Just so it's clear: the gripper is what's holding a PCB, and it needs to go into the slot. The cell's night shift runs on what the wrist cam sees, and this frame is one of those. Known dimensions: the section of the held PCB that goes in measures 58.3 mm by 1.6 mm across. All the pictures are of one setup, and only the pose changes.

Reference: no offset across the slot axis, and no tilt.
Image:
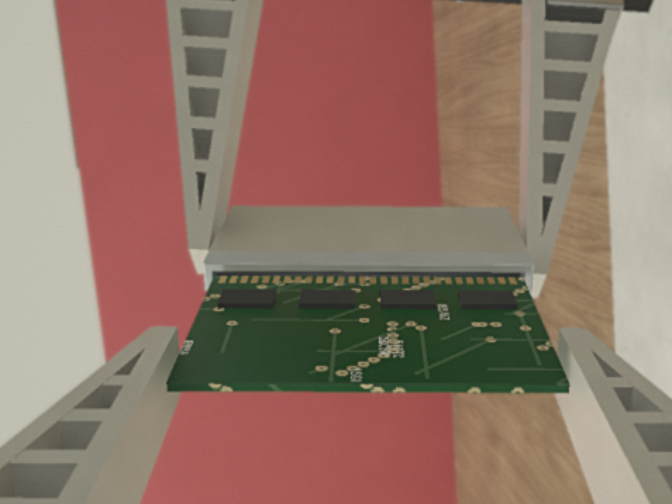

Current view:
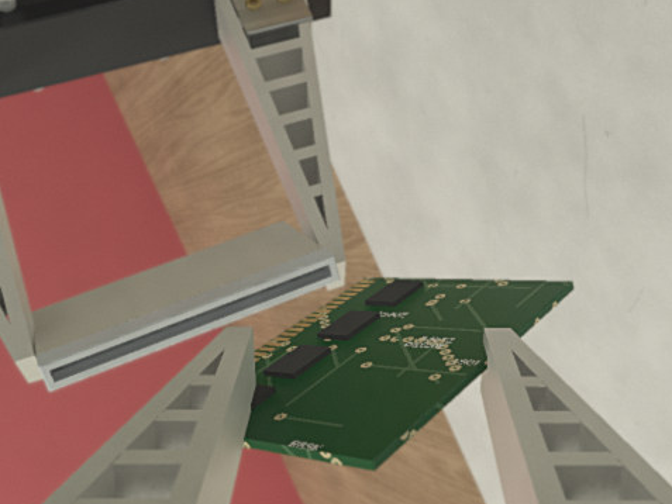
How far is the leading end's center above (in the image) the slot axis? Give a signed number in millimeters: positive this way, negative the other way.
+2.5

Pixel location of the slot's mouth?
(196, 321)

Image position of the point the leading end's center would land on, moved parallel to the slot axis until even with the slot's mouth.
(236, 305)

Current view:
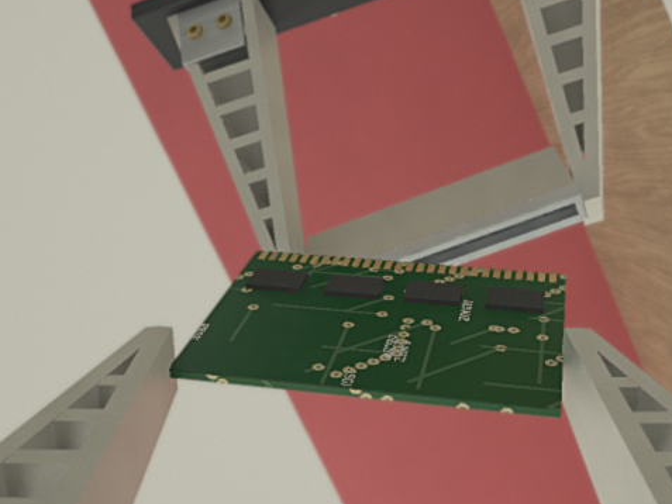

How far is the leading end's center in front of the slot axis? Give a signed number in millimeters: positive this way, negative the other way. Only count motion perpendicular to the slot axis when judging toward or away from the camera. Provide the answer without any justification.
+4.7

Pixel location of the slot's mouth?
(435, 259)

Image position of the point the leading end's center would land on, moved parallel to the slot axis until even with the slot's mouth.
(407, 238)

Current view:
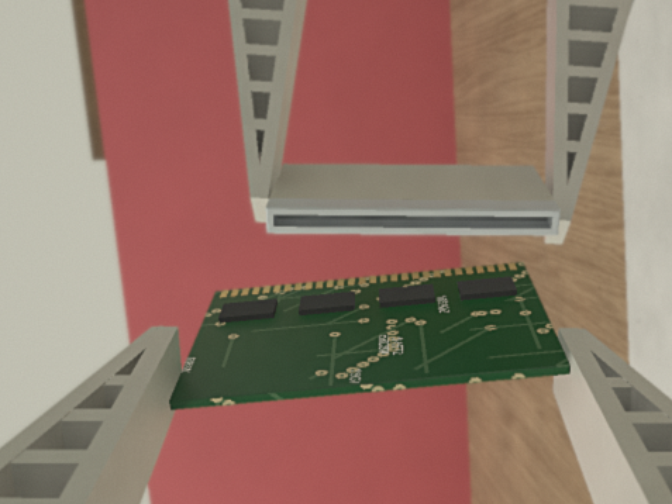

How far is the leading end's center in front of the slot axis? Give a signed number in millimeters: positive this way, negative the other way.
-3.0

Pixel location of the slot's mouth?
(412, 221)

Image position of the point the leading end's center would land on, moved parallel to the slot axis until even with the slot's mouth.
(370, 236)

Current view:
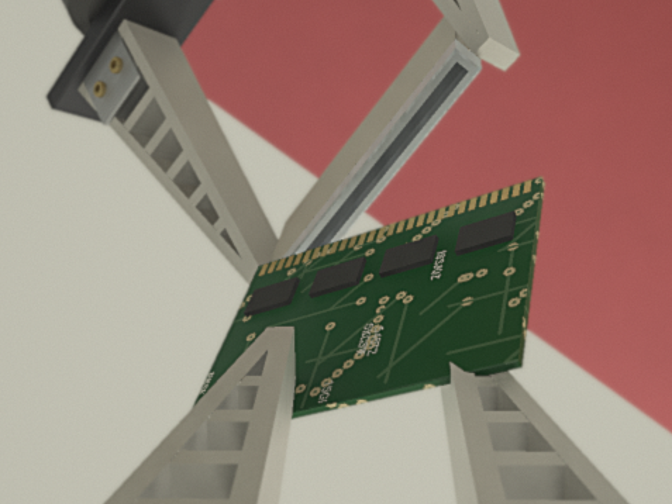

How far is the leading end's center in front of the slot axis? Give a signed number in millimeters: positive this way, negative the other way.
-2.8

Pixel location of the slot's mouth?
(360, 193)

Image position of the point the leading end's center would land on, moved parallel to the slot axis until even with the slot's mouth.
(393, 213)
